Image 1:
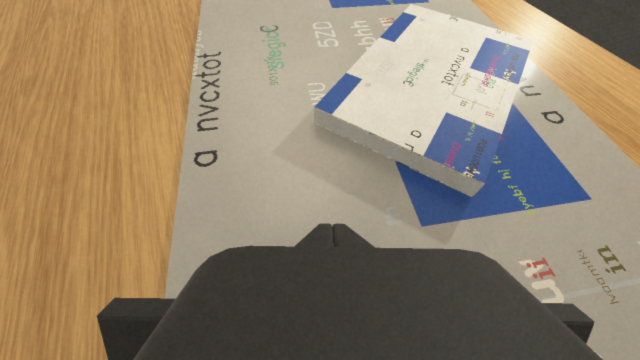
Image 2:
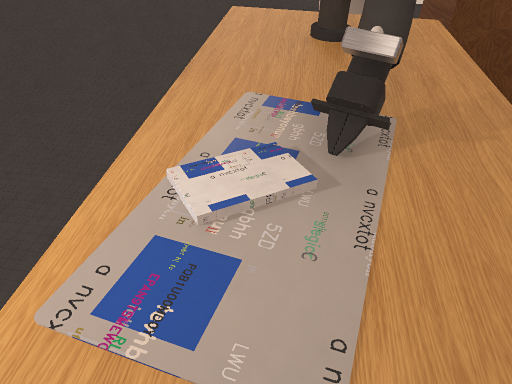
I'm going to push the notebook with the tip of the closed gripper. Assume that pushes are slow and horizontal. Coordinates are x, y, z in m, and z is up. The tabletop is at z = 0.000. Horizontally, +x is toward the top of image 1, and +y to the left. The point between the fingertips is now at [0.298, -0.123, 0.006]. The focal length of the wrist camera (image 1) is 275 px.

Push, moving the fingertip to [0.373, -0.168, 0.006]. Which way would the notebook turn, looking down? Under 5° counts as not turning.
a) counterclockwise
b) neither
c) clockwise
b
